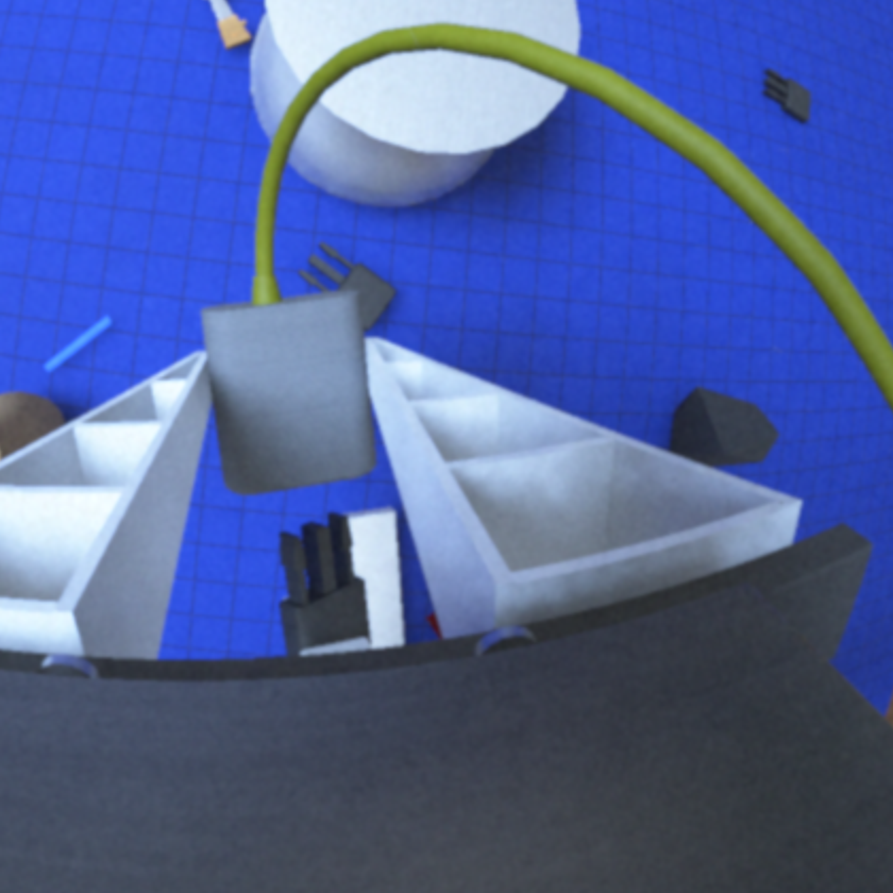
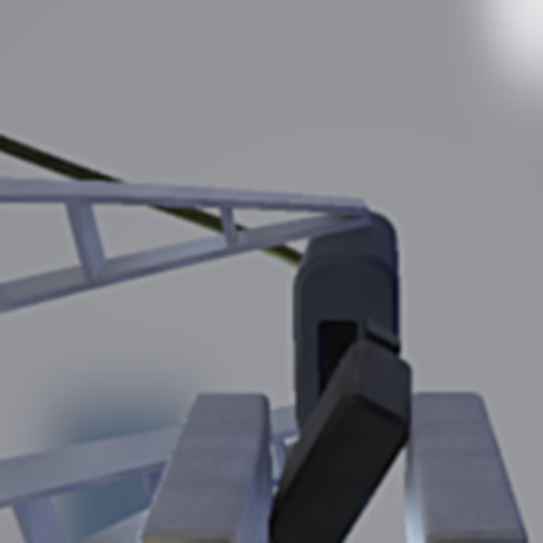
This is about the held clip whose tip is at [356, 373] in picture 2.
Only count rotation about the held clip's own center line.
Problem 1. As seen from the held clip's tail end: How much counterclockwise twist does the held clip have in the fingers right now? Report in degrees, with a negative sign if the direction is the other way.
-29

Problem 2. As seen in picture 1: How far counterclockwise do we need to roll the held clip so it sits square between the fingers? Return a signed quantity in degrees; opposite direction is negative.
-29
